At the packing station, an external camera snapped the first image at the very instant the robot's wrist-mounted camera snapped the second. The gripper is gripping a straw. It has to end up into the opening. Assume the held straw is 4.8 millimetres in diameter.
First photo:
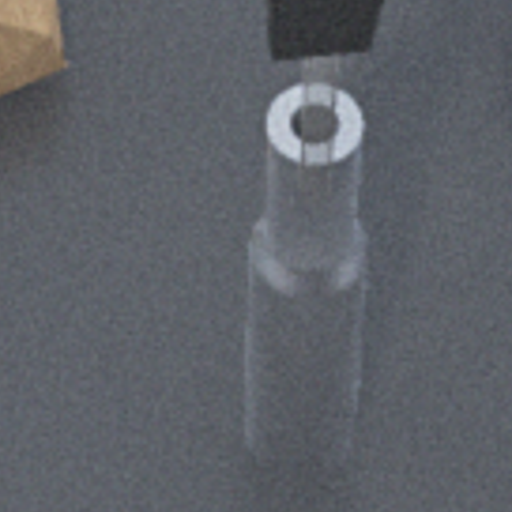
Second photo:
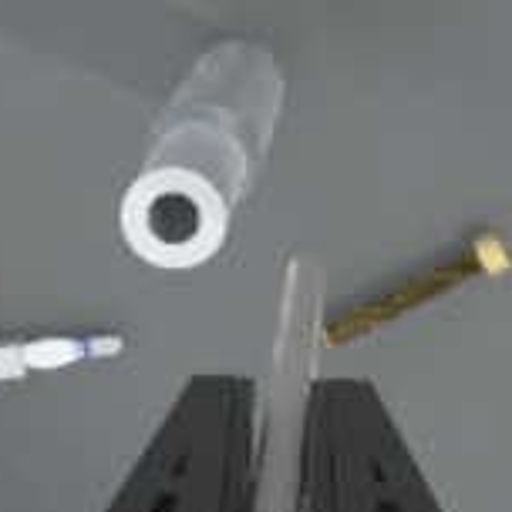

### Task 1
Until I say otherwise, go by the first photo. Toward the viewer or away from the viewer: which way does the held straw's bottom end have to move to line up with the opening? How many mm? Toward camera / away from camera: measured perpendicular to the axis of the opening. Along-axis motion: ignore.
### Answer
away, 19.4 mm

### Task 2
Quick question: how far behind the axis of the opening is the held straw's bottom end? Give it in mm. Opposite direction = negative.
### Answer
-19.4

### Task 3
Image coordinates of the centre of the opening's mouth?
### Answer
(314, 123)

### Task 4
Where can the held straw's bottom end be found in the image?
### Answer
(314, 190)

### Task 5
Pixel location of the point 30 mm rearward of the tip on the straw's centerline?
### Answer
(320, 75)

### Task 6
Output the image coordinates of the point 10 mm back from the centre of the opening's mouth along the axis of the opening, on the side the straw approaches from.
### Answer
(316, 87)

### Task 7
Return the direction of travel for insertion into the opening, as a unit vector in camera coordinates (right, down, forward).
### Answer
[0.03, 0.64, 0.77]

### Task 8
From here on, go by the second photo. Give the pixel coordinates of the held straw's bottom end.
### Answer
(306, 272)

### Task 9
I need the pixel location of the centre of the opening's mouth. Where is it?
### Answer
(173, 218)

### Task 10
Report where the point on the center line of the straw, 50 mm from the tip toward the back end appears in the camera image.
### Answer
(284, 436)

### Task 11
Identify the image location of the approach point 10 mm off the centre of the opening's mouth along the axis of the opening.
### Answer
(163, 239)

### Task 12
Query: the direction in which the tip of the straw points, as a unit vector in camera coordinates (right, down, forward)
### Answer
[0.11, -0.30, 0.95]

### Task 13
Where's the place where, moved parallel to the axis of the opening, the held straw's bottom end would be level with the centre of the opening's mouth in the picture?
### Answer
(309, 246)

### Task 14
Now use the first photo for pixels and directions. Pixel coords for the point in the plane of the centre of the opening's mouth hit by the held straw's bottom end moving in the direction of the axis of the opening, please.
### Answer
(312, 232)

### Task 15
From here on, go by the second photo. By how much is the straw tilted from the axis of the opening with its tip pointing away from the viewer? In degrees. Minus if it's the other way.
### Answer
0

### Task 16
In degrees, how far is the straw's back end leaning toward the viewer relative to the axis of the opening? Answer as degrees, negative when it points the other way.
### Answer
0
